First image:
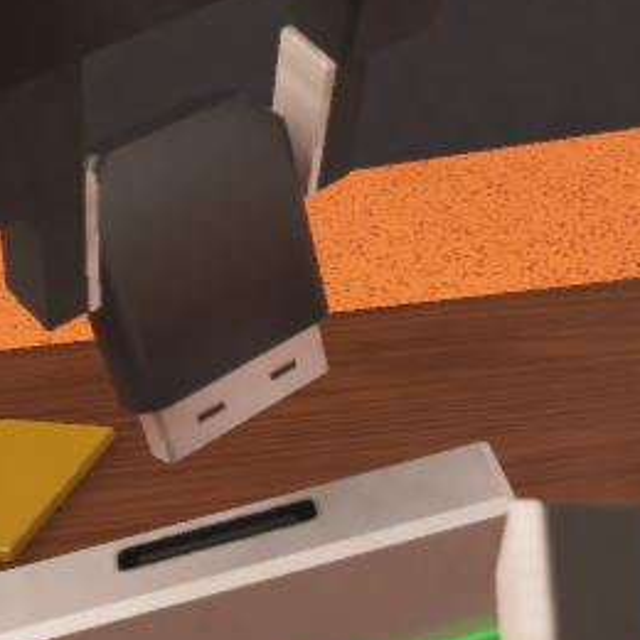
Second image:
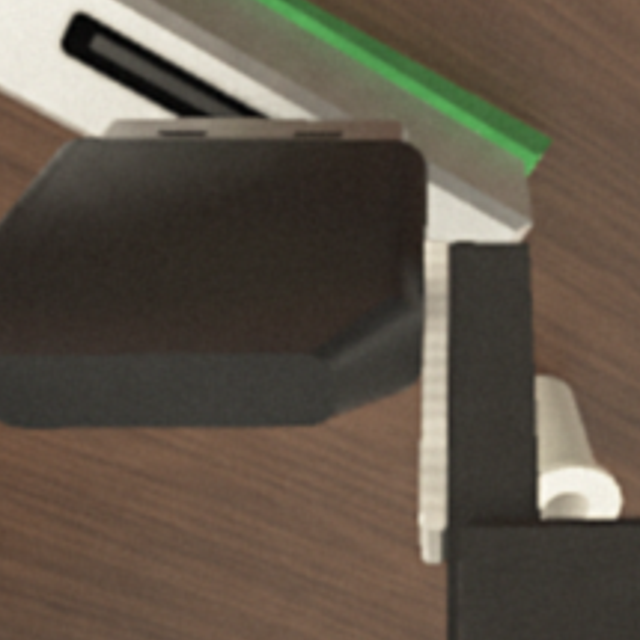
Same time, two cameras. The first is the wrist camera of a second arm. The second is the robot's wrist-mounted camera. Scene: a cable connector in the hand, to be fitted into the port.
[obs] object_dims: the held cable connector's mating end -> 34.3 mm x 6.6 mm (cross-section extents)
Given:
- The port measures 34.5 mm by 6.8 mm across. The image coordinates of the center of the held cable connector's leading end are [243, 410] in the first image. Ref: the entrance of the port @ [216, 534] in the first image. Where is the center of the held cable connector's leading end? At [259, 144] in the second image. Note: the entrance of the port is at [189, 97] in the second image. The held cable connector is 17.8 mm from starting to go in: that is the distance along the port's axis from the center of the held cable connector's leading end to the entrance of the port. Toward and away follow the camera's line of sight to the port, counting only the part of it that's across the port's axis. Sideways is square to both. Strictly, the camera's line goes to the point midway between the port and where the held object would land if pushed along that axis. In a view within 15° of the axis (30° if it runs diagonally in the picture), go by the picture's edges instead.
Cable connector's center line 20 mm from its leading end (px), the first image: [211, 301]
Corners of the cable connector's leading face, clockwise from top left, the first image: [148, 454], [308, 360], [332, 369], [171, 465]
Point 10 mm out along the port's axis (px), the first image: [200, 486]
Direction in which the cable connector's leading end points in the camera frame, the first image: [0.18, 0.79, 0.58]
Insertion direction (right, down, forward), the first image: [0.19, 0.79, 0.58]
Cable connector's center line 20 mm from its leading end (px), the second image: [228, 220]
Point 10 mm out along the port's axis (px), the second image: [171, 124]
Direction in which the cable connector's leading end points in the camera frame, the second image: [-0.04, -0.50, 0.87]
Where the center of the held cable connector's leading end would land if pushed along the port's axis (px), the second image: [282, 94]
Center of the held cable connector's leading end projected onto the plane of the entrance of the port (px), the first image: [269, 497]
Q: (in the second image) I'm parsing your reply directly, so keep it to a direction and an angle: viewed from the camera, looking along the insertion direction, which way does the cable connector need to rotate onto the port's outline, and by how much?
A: clockwise 32°
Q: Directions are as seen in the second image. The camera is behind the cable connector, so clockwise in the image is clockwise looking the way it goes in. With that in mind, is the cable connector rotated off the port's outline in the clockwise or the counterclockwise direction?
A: It's rotated off in the counterclockwise direction.
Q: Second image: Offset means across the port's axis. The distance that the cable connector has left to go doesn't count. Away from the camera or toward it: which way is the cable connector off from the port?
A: toward
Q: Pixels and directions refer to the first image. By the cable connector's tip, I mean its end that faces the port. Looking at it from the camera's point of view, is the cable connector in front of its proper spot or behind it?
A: behind
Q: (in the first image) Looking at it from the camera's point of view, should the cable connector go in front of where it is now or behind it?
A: front
